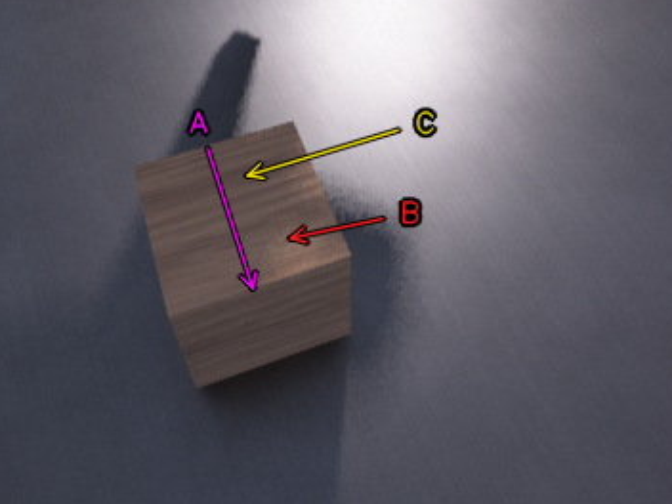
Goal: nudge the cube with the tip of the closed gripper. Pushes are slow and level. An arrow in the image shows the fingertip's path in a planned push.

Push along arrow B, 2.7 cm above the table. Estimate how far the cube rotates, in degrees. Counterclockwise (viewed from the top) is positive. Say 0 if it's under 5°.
0

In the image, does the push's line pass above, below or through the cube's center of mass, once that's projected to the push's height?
Through it
